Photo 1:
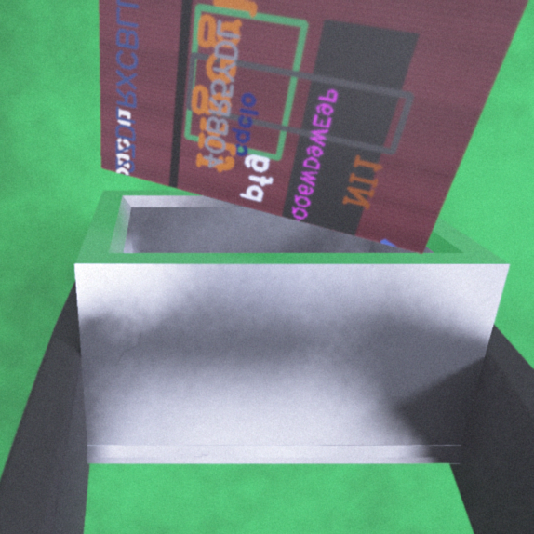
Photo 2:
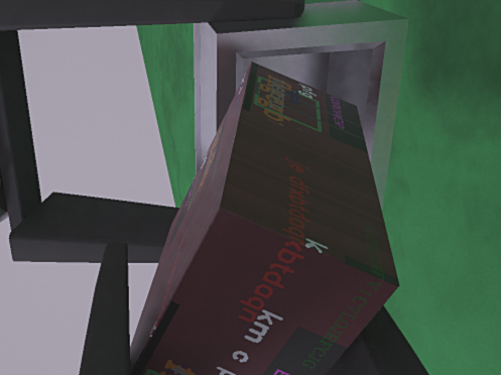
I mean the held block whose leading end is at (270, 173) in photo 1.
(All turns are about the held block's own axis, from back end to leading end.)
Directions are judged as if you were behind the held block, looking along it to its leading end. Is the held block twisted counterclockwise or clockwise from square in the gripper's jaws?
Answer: clockwise
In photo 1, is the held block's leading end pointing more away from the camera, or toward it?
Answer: away
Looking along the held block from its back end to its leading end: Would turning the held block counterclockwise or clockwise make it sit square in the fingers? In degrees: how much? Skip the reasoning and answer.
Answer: 18° counterclockwise
